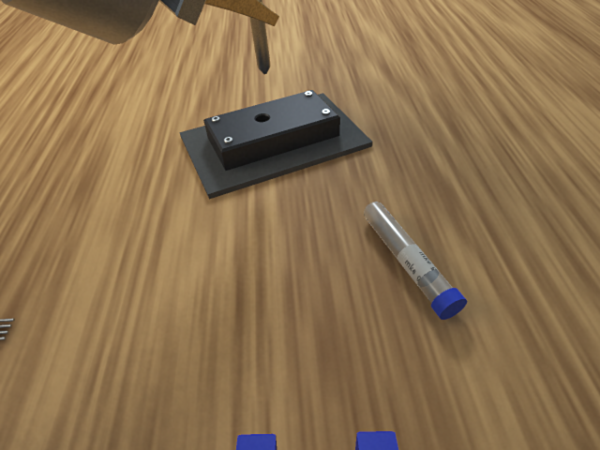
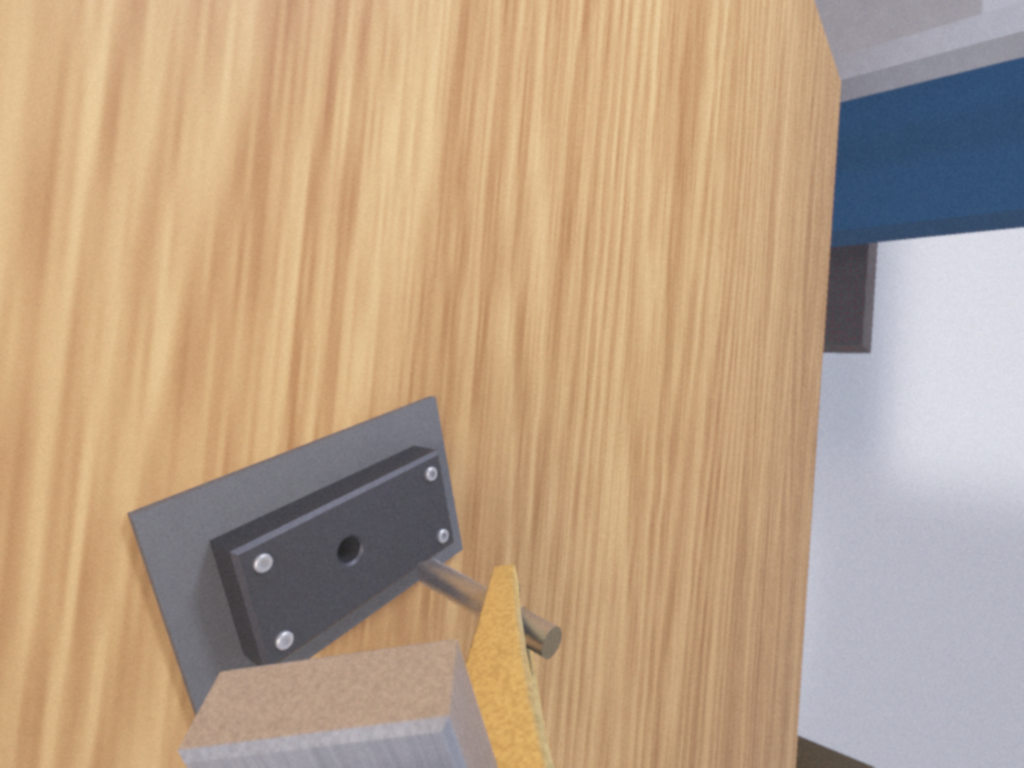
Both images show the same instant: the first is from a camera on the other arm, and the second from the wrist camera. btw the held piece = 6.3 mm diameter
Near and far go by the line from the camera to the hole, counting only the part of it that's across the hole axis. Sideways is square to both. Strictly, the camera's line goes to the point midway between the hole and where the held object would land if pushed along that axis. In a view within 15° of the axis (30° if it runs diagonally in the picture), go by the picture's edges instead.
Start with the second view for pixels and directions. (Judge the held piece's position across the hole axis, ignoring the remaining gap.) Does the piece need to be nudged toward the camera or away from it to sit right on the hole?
Toward it
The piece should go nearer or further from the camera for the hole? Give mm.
Nearer, 3.0 mm.
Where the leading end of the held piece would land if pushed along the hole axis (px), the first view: [269, 115]
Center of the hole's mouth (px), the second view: [350, 550]
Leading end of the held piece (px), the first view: [265, 73]
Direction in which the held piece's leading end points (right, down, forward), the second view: [-0.74, -0.14, 0.66]
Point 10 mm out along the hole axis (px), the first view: [260, 100]
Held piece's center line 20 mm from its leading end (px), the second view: [477, 599]
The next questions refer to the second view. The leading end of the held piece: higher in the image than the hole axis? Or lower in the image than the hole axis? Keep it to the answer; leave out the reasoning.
Higher
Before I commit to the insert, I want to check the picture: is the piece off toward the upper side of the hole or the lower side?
It's off toward the upper side in the picture.
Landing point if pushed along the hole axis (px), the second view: [363, 543]
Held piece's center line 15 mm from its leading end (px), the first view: [260, 43]
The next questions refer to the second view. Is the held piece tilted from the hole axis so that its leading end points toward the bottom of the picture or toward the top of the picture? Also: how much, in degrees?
Up, 6 deg
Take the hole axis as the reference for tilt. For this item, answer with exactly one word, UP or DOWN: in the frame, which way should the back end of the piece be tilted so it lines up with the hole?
UP
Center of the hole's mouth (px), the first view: [262, 117]
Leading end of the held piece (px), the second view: [419, 566]
